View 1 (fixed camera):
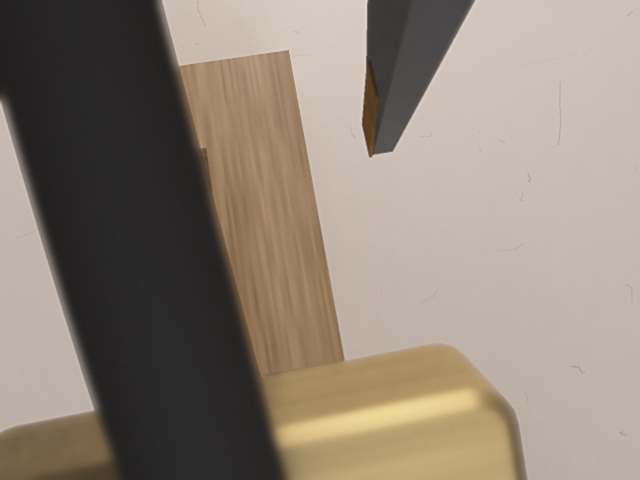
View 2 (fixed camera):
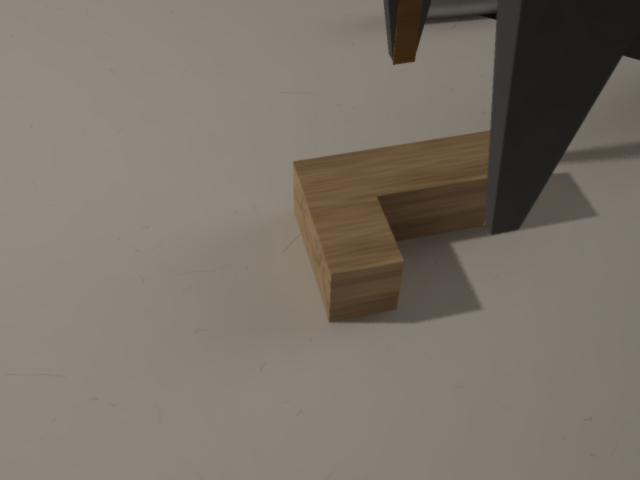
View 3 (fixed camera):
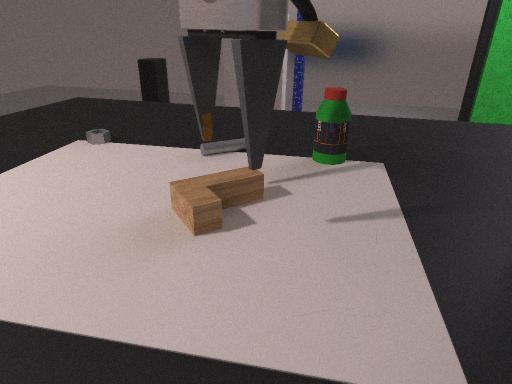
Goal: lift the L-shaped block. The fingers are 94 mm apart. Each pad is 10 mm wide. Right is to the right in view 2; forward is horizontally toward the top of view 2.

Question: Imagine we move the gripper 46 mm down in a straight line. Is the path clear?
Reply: Yes.
